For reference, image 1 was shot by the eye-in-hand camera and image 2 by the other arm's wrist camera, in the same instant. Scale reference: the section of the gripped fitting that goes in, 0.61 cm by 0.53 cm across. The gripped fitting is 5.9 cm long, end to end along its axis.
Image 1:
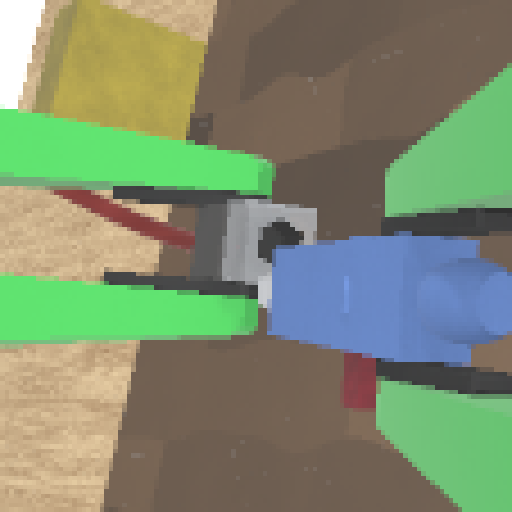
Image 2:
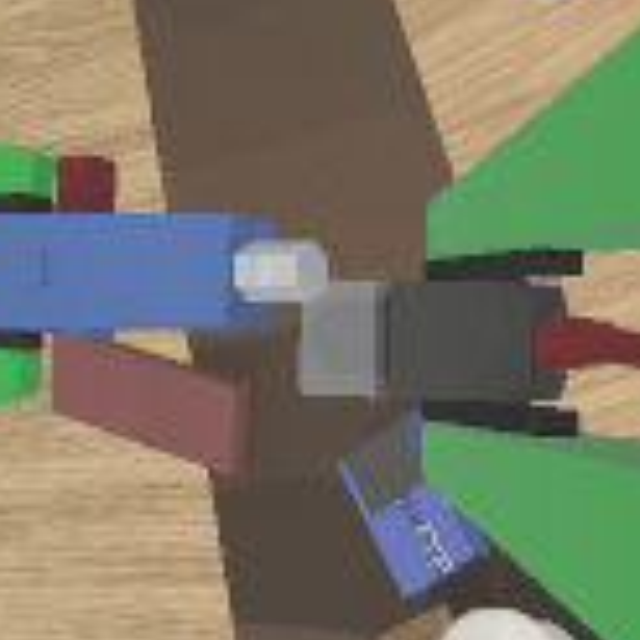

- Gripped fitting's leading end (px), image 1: [276, 292]
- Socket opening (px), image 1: [280, 244]
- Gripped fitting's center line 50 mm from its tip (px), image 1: [456, 301]
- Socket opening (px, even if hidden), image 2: [331, 338]
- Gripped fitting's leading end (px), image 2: [312, 271]
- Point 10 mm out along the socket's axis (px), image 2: [250, 336]
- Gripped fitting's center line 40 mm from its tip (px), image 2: [20, 274]
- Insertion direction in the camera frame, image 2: [0.86, 0.00, -0.51]
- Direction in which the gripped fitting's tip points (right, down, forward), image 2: [0.86, 0.00, -0.51]
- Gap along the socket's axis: 2 mm
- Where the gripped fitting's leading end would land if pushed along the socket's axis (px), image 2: [329, 271]
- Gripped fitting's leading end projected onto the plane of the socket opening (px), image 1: [271, 291]
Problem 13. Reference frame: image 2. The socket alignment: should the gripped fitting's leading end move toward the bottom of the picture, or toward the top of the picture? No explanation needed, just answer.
Down
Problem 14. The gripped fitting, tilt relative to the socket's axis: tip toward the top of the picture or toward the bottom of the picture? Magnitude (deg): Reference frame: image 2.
0 degrees
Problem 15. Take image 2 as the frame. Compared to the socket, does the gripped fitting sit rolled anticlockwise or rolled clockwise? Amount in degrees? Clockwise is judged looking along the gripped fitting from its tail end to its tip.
Anticlockwise, 2 degrees
